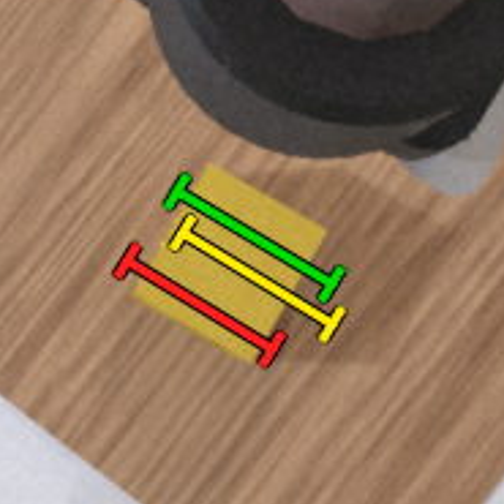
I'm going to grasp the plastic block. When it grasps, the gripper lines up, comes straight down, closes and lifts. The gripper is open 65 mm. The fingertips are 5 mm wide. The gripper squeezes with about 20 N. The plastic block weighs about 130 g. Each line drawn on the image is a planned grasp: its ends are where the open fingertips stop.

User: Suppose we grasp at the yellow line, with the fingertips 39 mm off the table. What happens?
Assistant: A finger hits the plastic block on the way in.
